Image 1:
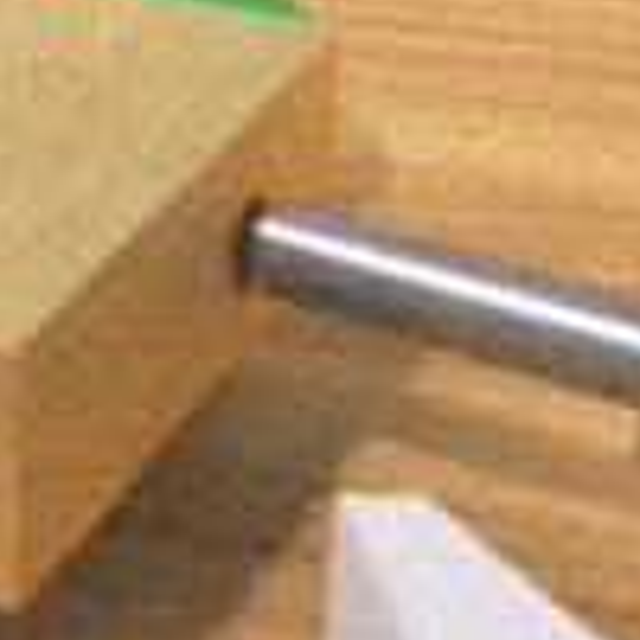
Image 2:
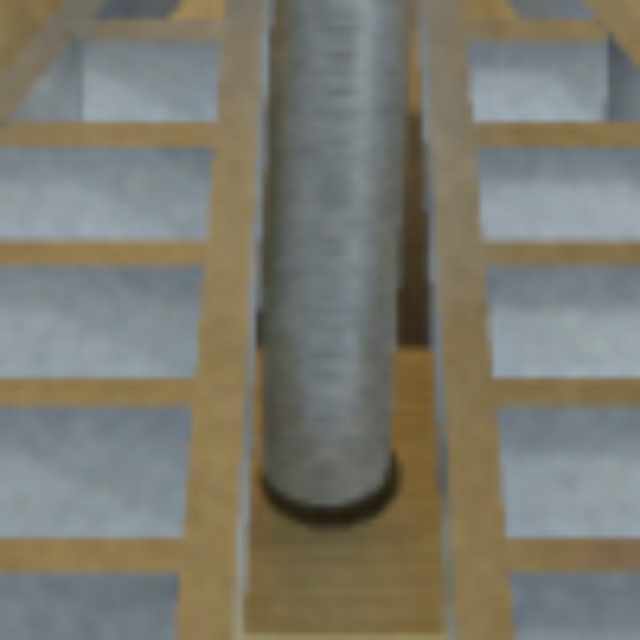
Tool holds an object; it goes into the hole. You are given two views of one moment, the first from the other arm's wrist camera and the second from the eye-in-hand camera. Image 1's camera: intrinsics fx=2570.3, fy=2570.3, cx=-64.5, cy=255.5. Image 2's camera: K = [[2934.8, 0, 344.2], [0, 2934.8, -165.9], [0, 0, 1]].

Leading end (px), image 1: [268, 238]
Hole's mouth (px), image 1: [248, 242]
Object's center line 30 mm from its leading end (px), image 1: [572, 328]
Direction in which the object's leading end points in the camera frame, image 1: [-0.86, -0.27, 0.44]
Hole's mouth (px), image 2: [330, 475]
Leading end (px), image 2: [324, 462]
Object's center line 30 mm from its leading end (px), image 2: [338, 92]
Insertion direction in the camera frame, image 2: [0.00, 0.83, 0.56]
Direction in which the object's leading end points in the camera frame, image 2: [-0.03, 0.85, 0.52]
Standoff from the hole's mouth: 1.8 mm
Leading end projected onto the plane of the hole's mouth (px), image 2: [324, 482]
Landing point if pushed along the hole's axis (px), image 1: [250, 234]

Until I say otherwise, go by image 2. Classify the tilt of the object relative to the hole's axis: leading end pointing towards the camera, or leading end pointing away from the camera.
Towards

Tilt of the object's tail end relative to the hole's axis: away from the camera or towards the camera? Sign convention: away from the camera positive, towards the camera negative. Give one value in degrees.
+2.4

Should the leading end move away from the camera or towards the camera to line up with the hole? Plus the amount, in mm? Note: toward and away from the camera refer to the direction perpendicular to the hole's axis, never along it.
Away, 0.6 mm

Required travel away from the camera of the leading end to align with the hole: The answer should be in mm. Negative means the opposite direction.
+0.6

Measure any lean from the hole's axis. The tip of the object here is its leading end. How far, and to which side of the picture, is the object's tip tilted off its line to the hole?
1.8° to the left

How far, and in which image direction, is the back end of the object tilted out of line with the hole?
1.8° to the right
